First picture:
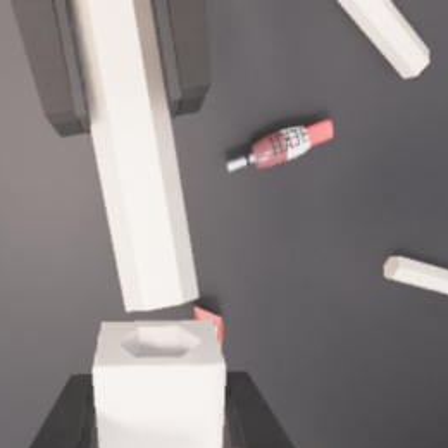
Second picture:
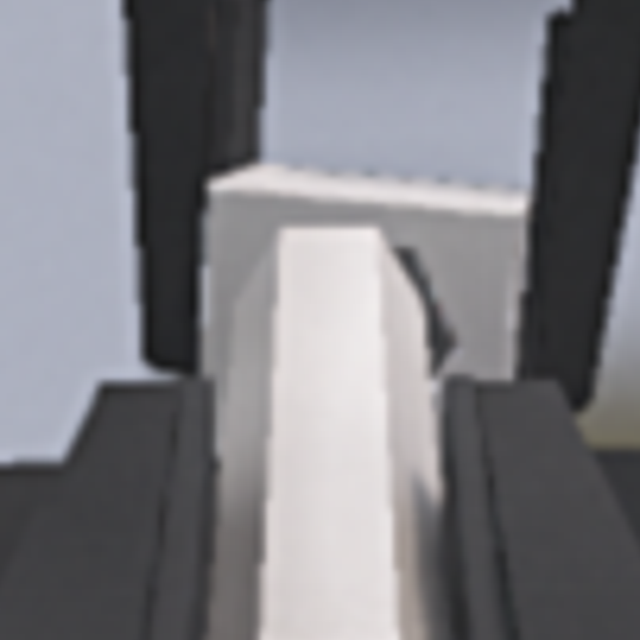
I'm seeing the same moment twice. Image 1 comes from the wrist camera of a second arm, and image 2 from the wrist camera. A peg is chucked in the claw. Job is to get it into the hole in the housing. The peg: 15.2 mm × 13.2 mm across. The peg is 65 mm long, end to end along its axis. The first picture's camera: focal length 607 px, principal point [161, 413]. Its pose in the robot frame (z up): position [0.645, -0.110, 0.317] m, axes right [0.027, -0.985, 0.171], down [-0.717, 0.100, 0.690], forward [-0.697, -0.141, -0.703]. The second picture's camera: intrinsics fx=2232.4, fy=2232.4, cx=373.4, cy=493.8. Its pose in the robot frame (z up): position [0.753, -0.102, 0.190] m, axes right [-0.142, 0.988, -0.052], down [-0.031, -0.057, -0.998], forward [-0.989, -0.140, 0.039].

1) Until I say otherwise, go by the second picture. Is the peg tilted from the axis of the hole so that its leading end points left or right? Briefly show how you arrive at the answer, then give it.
Leading end at [328, 303]
50 mm back along its center line: [329, 621]
If it were straight, that would be at [207, 408]
The difference has a component of 113.1 px right
At about 16.21 px/mm, that's 113.1 / 16.21 = 7.0 mm
Its back end leans asin(7.0 / 50) = 8° that way, so its leading end points left
Answer: Left

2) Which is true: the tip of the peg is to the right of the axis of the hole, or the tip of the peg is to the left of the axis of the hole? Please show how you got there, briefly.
Leading end at [328, 303], hole at [353, 339]
Gap along the axis ≈ 10.4 mm
Pushed straight in, it lands at [346, 288]
Its miss has a component of 7.1 px left
Scale that way ≈ 11.48 px/mm
Offset = 7.1 / 11.48 = 0.6 mm
Answer: Left

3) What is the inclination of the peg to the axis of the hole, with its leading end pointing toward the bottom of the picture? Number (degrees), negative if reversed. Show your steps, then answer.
Leading end at [328, 303]
50 mm back along its center line: [329, 621]
If it were straight, that would be at [207, 408]
The difference has a component of 219.3 px toward the bottom of the picture
At about 16.02 px/mm, that's 219.3 / 16.02 = 13.7 mm
Its back end leans asin(13.7 / 50) = 16° that way, so its leading end points toward the top of the picture
Answer: -16

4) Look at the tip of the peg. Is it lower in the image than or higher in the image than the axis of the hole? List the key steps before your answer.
Leading end at [328, 303], hole at [353, 339]
Gap along the axis ≈ 10.4 mm
Pushed straight in, it lands at [346, 288]
Its miss has a component of 51.3 px toward the top of the picture
Scale that way ≈ 11.52 px/mm
Offset = 51.3 / 11.52 = 4.5 mm
Answer: Higher
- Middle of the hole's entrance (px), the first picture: [158, 341]
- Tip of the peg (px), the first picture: [162, 303]
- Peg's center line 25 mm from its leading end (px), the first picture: [140, 177]
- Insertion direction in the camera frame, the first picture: [0.01, 0.86, 0.51]
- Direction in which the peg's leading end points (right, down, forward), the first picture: [0.18, 0.95, 0.26]
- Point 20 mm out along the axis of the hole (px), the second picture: [318, 375]
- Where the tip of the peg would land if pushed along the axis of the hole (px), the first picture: [163, 349]
